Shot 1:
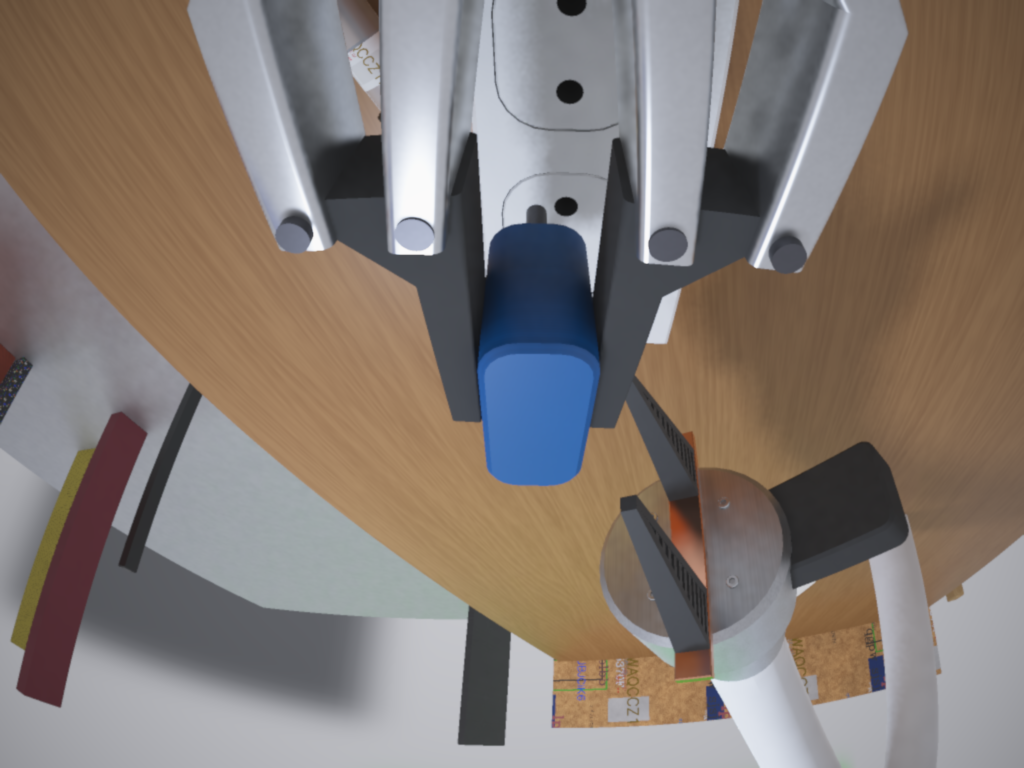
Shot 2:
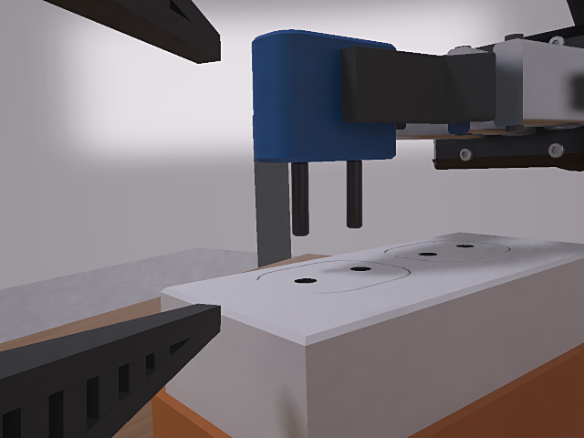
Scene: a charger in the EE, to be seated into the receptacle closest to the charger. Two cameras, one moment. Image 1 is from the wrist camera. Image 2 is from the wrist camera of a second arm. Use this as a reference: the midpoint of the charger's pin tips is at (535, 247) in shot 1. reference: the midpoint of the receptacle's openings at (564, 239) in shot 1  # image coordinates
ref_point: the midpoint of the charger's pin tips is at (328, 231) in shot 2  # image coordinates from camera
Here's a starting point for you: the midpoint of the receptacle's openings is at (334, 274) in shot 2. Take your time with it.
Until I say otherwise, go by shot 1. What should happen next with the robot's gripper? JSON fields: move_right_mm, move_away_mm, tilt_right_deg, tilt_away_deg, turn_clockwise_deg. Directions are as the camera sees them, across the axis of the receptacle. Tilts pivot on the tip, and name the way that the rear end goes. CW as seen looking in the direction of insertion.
{"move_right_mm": 6.8, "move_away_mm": 5.0, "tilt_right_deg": -1, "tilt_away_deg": 0, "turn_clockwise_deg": -1}

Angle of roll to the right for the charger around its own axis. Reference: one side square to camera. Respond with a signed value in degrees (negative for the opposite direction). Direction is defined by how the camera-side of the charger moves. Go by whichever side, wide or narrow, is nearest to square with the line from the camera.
+1.6
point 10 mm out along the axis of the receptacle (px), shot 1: (565, 265)
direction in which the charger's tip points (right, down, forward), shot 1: [0.03, -0.79, 0.62]
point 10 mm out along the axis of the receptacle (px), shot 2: (333, 235)
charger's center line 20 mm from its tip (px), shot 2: (328, 155)
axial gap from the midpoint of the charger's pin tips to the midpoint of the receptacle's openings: 9.8 mm
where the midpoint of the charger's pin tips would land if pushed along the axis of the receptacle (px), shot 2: (329, 268)
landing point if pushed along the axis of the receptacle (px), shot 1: (536, 222)
